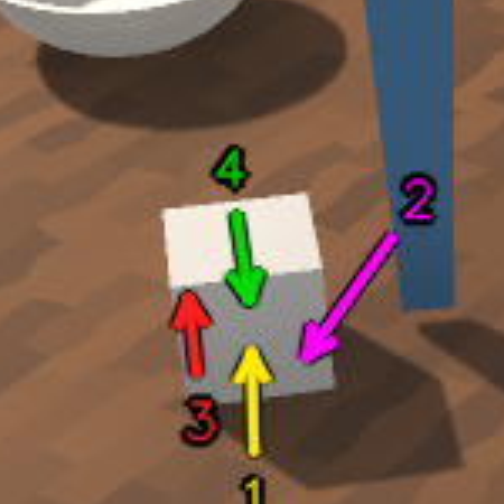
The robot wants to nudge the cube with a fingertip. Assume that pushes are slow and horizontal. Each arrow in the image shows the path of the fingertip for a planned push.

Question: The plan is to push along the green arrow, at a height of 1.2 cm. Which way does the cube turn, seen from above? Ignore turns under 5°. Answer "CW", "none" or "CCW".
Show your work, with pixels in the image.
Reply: The push goes from (236, 215) to (249, 301).
In the image, it goes mostly down.
The center of mass is at (248, 298). Projected to the push's height, it's at (250, 314).
The push's line passes through the center of mass.
Pushing down, through the center of mass, slides it with almost no turn.
Answer: none
